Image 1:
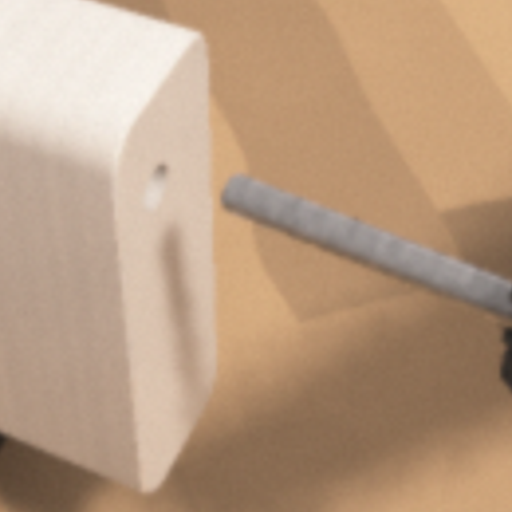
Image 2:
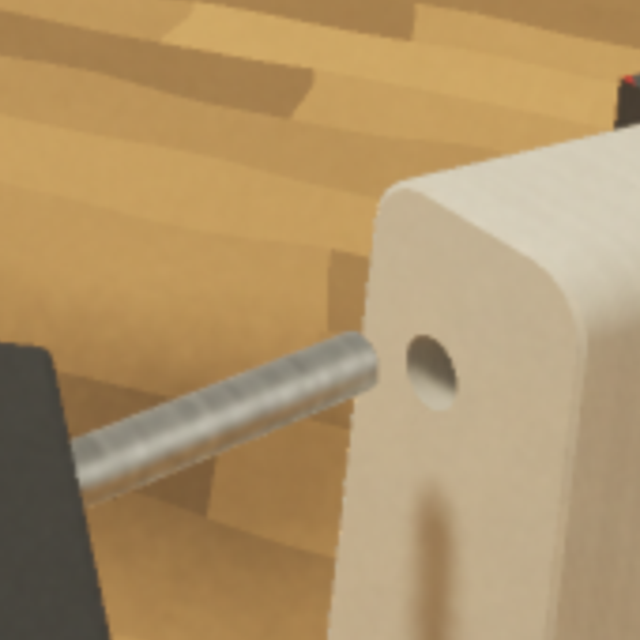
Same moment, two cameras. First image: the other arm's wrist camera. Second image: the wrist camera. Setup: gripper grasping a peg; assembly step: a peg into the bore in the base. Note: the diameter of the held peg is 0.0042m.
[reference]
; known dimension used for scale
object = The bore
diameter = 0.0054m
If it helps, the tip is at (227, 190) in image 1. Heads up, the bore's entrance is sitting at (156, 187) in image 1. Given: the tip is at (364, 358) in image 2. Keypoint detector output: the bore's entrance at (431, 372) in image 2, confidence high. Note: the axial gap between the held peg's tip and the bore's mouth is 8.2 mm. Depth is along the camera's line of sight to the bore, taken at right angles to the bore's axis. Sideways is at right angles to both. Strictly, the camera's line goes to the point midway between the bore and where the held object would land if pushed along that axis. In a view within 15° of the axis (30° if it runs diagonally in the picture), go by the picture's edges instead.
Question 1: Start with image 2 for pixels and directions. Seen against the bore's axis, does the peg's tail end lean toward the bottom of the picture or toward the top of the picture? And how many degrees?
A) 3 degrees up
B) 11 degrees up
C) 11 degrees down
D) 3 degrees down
D
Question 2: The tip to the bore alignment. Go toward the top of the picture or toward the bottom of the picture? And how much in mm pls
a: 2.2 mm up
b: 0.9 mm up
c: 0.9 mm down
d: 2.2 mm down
d
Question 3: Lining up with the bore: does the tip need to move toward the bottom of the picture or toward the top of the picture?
Down
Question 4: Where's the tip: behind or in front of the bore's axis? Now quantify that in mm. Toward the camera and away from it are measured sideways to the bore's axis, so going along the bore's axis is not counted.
2.1 mm in front
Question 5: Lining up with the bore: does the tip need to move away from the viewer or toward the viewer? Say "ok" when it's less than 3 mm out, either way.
ok
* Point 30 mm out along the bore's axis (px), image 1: (426, 280)
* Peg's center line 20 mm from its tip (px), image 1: (410, 263)
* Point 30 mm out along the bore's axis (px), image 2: (138, 465)
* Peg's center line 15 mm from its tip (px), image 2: (215, 418)
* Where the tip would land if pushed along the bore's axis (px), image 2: (437, 335)
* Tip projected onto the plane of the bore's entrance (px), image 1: (155, 166)
